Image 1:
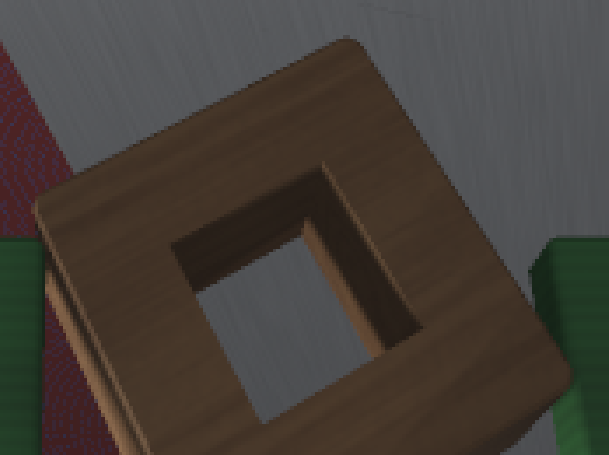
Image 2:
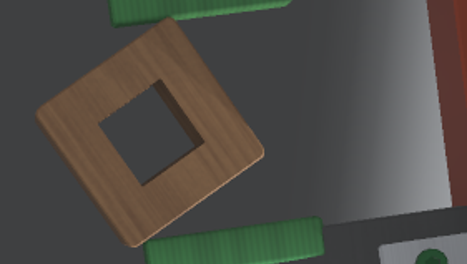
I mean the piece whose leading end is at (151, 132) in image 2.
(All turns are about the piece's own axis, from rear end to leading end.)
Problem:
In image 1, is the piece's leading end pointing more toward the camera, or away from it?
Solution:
Toward

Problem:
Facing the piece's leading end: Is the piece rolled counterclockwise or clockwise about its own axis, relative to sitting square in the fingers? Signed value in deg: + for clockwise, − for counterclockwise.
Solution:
-27

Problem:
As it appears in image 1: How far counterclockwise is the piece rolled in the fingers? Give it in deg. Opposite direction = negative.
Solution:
27
